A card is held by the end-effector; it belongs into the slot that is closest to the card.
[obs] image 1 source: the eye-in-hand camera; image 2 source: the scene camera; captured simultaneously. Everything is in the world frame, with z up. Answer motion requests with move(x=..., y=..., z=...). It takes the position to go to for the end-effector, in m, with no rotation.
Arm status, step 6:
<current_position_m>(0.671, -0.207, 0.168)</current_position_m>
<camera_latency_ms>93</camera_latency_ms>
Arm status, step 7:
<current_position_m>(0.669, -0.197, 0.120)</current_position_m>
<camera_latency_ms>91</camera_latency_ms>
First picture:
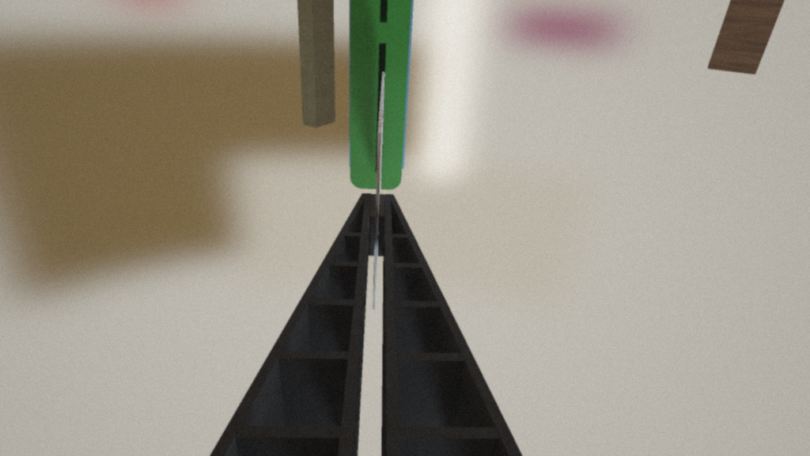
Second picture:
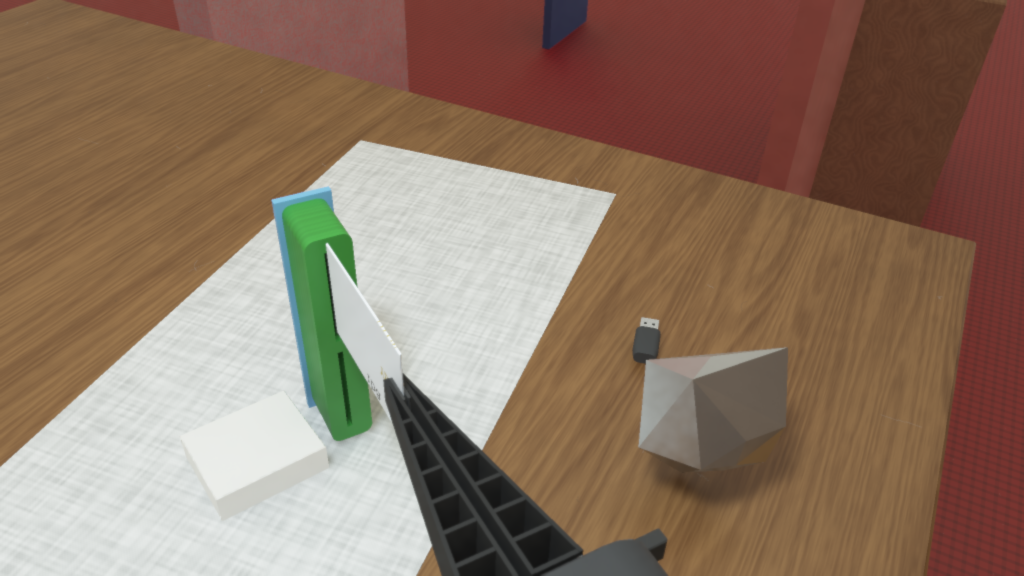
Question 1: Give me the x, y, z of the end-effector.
(0.669, -0.197, 0.120)
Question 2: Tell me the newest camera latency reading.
91 ms
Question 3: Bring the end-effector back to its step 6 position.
move(x=0.671, y=-0.207, z=0.168)
